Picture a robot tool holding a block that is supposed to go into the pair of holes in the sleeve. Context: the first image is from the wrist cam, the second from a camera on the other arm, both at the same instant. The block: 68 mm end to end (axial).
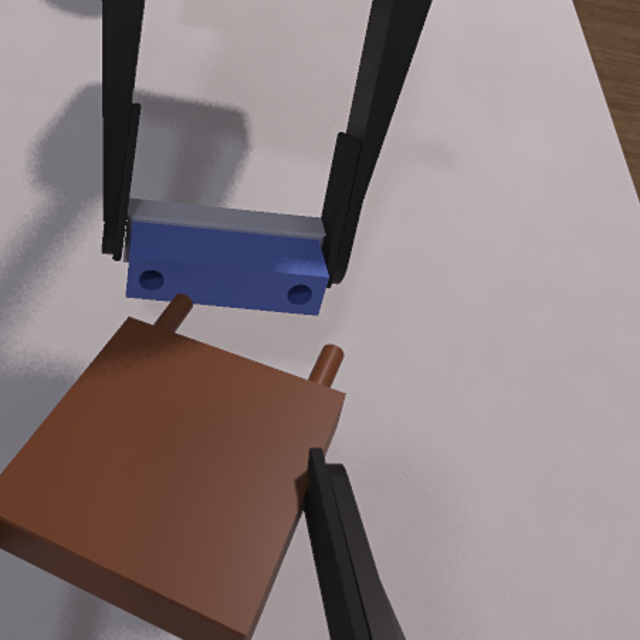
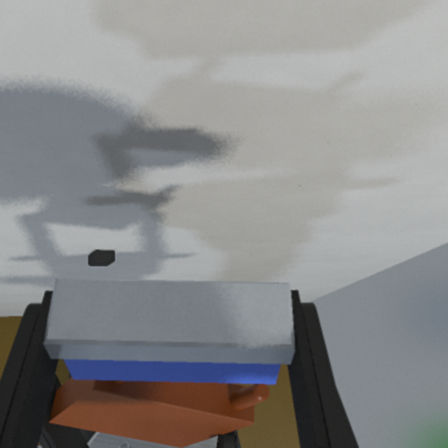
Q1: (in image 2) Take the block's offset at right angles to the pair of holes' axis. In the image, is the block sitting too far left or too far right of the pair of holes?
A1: Right
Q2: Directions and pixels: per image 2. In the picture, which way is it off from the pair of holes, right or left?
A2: right
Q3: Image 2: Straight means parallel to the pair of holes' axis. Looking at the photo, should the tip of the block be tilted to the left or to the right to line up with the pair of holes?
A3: To the left.
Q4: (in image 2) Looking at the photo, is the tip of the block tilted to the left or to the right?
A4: To the right.
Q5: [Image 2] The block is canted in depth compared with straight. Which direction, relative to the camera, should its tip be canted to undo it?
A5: Away from the camera
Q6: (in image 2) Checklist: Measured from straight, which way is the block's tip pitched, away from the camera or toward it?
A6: The tip is pitched 8° toward the camera.
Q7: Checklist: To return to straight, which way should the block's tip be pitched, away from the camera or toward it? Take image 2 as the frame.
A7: The tip should be pitched 8° away from the camera.
